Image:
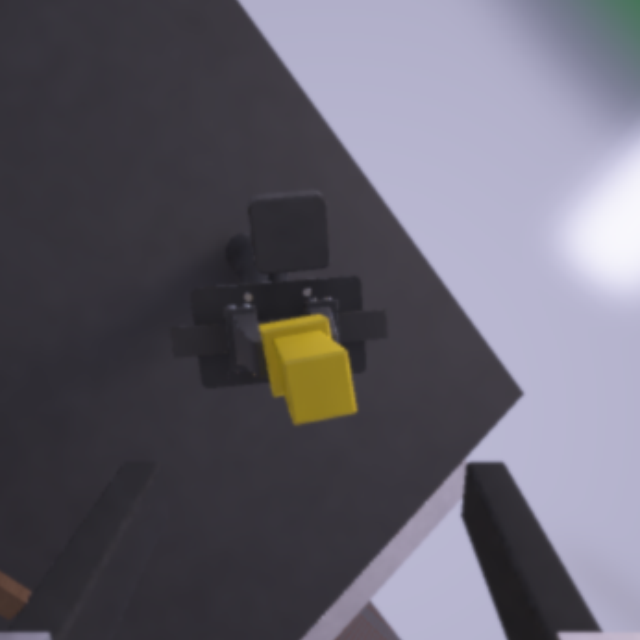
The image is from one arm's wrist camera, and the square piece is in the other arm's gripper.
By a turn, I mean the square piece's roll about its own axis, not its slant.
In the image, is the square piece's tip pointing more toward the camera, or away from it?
Toward
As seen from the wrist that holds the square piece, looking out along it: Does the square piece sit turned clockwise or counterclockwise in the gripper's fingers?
Clockwise
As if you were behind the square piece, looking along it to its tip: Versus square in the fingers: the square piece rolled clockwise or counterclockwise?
Clockwise
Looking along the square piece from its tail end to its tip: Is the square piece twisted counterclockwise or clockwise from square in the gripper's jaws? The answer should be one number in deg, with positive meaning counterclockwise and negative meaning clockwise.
-5
